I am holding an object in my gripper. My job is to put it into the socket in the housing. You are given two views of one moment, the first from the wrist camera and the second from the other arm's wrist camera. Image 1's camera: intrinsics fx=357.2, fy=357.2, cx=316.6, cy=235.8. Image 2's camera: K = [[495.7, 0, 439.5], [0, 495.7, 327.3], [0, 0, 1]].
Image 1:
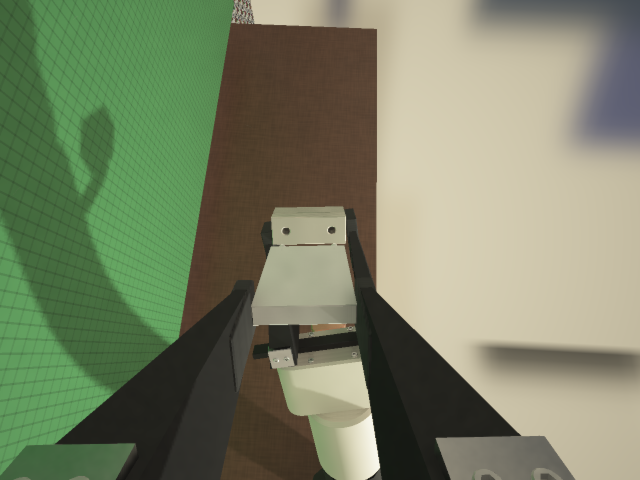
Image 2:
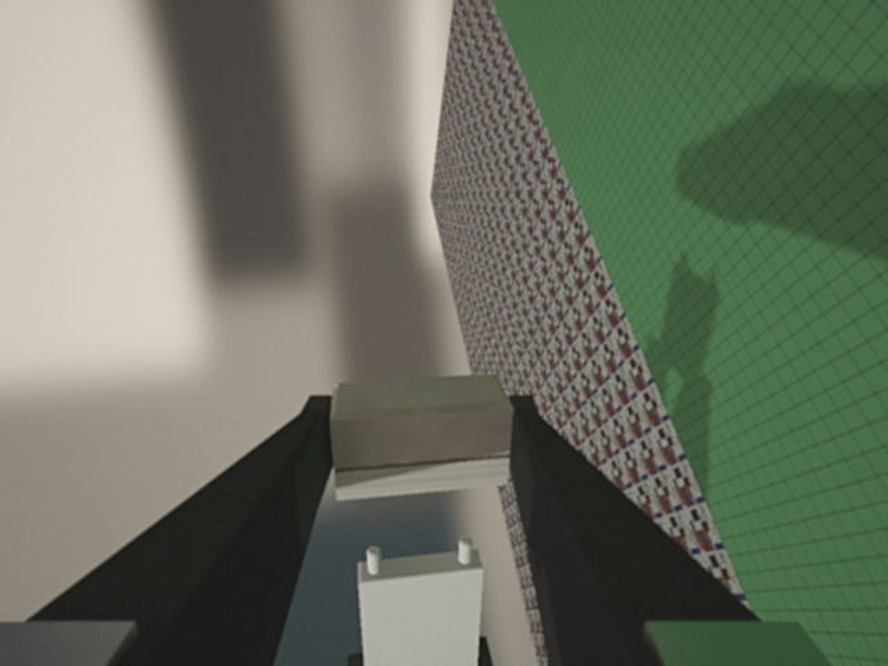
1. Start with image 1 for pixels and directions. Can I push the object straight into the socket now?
Yes. It's lined up and straight, so push it straight in.
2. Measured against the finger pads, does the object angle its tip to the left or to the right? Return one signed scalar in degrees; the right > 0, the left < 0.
0
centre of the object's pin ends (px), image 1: [308, 247]
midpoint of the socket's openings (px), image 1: [308, 230]
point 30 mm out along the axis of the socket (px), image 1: [307, 247]
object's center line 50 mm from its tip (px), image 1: [305, 286]
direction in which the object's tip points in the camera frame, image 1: [0.00, -0.33, 0.94]
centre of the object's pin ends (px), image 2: [420, 545]
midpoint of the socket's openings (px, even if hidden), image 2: [420, 471]
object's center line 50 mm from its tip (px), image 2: [420, 647]
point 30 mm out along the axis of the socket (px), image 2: [420, 546]
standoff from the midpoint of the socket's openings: 29.2 mm
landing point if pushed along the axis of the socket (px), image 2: [420, 472]
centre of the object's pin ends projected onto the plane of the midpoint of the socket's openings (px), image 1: [309, 231]
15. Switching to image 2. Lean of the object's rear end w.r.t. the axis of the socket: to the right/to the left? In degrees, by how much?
0°
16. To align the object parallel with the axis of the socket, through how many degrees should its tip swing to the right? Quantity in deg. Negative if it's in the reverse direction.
0
